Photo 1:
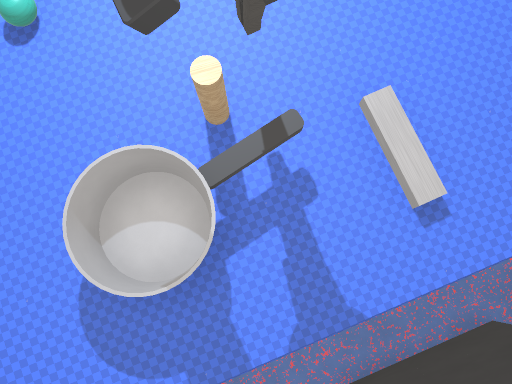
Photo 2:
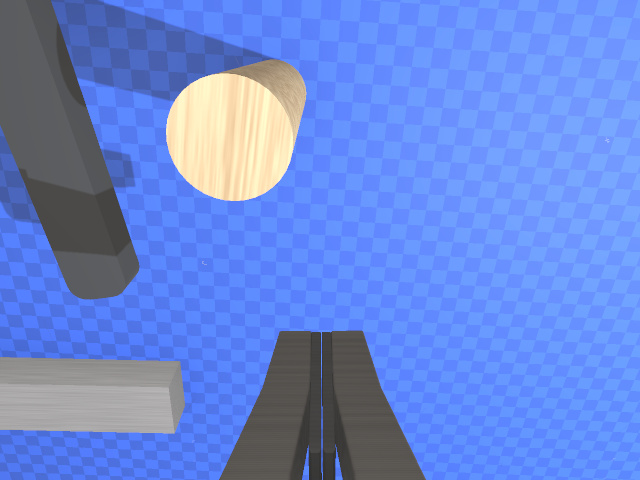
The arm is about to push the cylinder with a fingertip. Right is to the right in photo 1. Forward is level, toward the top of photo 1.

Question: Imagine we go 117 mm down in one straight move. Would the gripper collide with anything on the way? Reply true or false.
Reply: true
